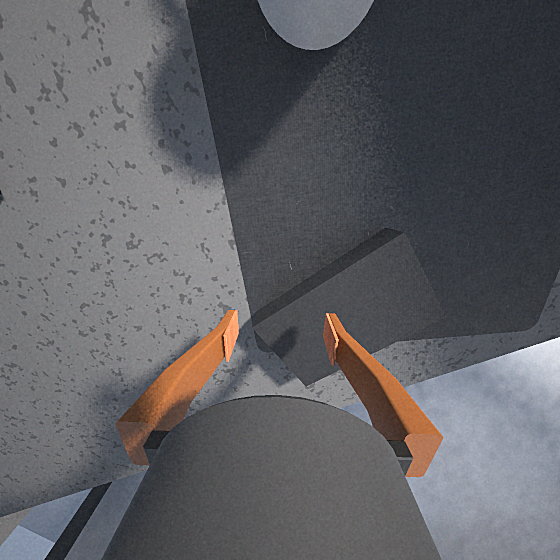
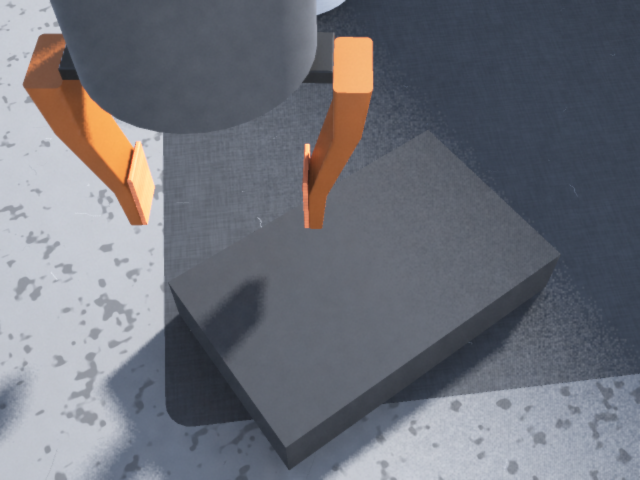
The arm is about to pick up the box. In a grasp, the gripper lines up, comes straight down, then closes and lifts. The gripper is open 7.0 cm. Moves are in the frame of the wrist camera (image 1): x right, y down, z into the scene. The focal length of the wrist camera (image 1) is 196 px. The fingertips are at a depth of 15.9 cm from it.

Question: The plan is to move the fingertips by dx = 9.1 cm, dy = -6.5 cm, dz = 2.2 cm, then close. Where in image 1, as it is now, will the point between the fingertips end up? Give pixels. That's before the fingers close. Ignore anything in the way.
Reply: (379, 247)

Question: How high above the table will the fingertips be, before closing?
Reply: 1.2 cm

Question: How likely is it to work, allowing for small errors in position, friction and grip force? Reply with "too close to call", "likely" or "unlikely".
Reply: unlikely
